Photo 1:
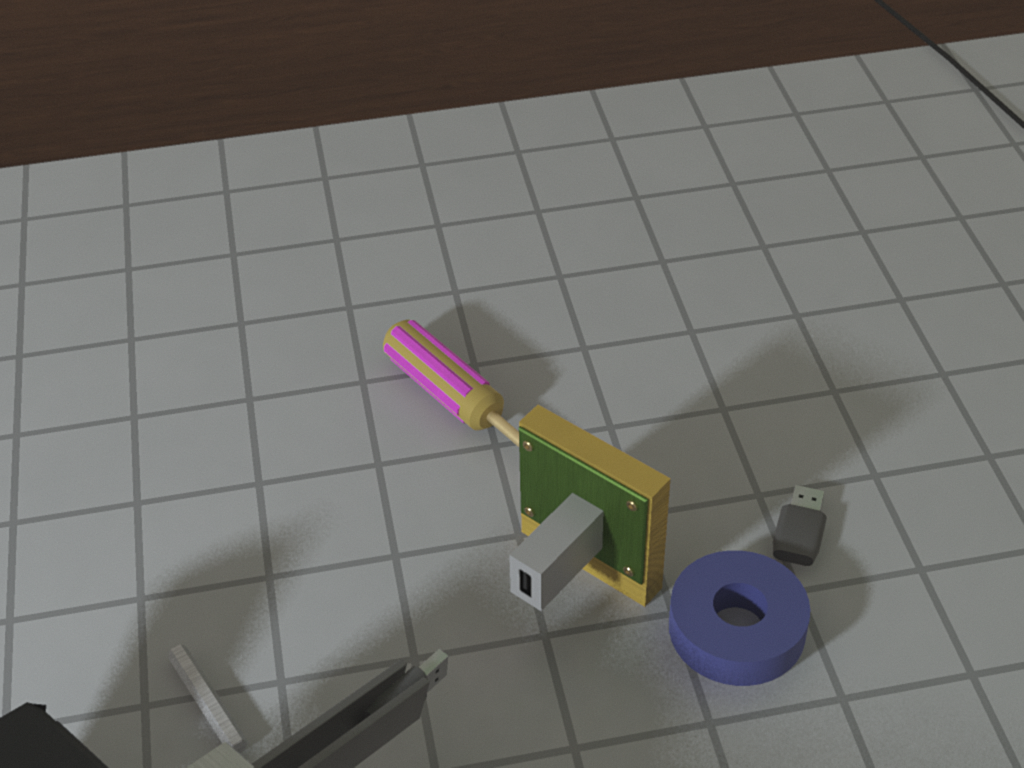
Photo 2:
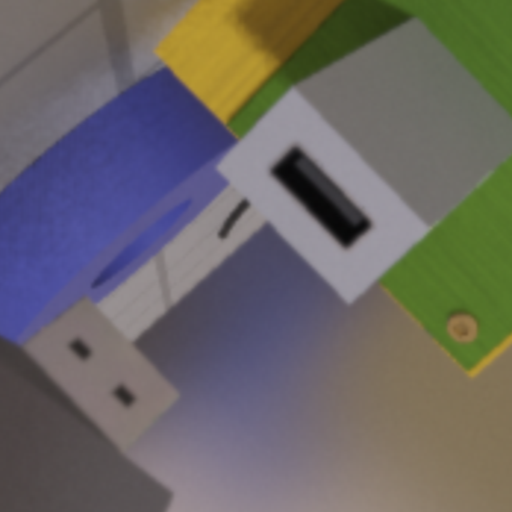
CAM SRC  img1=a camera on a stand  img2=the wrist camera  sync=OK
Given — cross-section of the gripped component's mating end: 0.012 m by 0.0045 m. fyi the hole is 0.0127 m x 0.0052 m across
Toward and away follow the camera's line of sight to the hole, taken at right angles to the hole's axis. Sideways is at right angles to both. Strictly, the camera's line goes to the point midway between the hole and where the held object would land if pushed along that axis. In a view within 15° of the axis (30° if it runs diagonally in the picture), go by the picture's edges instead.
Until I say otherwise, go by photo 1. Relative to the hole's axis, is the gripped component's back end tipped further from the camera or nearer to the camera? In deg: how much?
nearer, 2.2 degrees

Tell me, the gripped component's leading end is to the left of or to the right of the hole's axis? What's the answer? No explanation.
left
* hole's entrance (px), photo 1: [525, 583]
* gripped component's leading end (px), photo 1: [443, 661]
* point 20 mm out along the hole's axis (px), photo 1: [490, 618]
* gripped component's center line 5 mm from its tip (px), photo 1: [433, 670]
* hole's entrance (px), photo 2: [321, 197]
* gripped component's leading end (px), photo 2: [118, 357]
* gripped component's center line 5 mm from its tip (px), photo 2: [89, 382]
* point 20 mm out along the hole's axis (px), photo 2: [239, 258]
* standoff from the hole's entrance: 0.0450 m
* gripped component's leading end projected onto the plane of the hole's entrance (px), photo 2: [331, 197]
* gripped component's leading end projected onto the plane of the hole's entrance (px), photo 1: [523, 580]

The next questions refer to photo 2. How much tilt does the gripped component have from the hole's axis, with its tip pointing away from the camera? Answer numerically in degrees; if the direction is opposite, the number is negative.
+1.7

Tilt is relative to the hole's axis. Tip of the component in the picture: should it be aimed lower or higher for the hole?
lower
